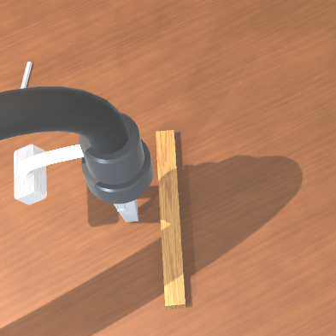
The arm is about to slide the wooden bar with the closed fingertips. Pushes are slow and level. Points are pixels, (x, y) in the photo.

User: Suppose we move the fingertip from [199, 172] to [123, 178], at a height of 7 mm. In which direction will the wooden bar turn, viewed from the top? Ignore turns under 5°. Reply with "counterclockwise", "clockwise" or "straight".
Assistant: counterclockwise
